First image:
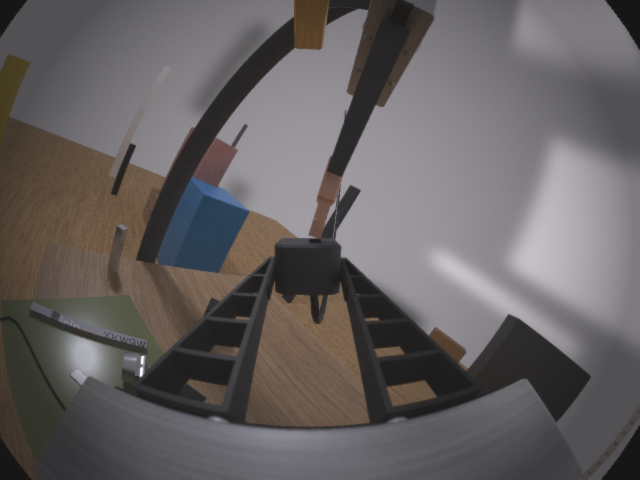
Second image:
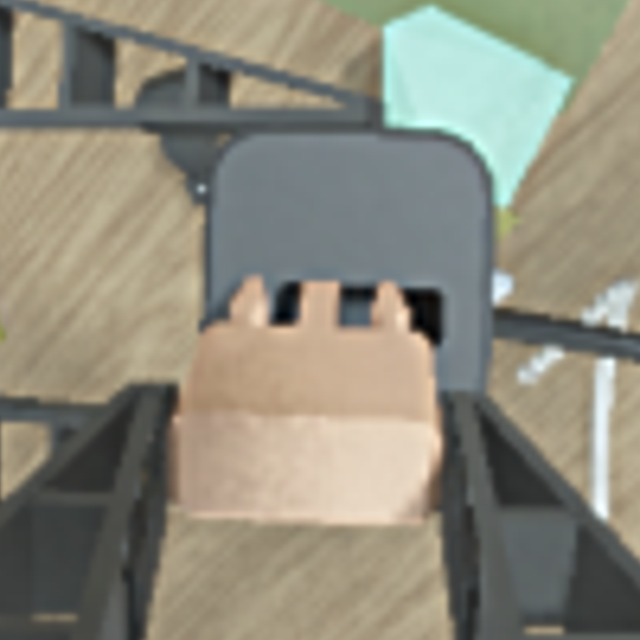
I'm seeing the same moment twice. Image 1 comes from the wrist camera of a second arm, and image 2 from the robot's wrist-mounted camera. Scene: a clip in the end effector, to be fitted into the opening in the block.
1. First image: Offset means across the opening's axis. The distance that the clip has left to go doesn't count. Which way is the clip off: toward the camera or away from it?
Toward the camera, 3.9 mm.
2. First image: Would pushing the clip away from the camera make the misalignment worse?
No
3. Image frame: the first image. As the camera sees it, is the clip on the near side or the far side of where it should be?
the near side
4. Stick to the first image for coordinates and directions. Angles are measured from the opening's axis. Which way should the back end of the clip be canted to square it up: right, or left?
It should be canted left.
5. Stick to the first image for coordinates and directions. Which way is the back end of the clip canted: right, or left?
It's canted right.
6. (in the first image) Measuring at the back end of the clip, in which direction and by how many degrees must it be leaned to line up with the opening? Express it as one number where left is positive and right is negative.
+16.3°
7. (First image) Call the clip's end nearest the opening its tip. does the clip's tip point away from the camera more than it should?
no
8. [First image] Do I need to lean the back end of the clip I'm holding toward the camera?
Yes.
